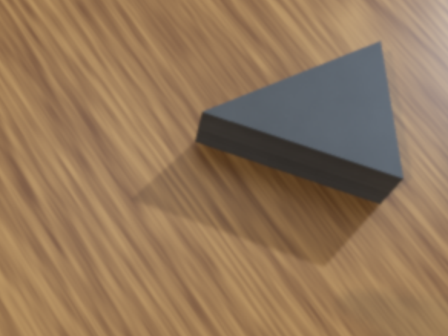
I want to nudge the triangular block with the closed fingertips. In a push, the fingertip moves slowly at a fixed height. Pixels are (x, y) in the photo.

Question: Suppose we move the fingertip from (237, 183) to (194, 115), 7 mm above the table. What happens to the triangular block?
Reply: It slides, and turns clockwise by about 10° (seen from above).
